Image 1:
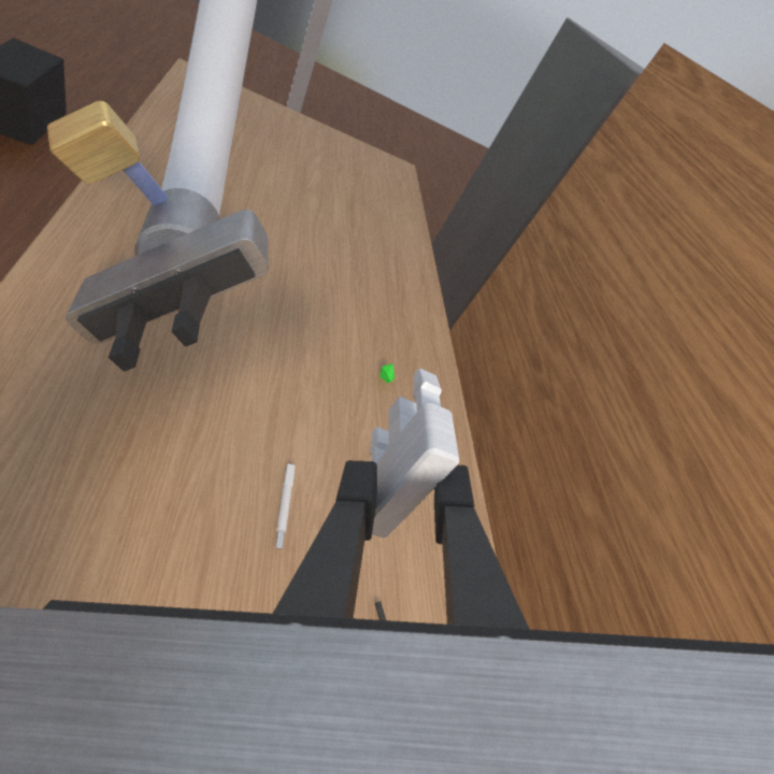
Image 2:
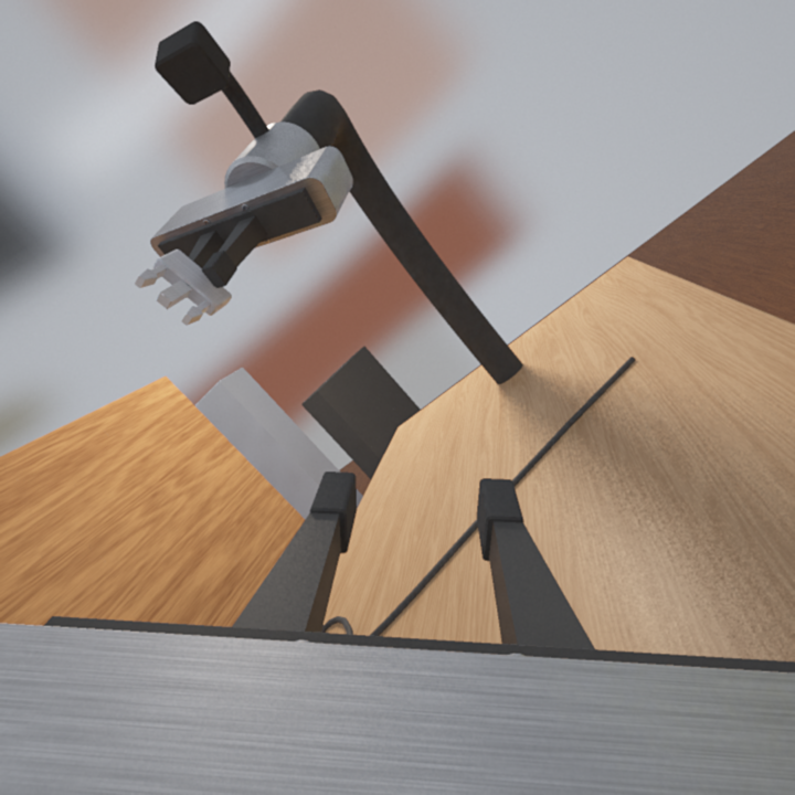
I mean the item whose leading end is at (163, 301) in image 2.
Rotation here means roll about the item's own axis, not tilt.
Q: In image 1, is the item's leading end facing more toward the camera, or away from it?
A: Away
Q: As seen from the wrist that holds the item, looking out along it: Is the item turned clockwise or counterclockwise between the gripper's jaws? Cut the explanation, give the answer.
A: Clockwise
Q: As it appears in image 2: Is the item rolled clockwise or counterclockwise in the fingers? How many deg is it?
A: Counterclockwise, 29°
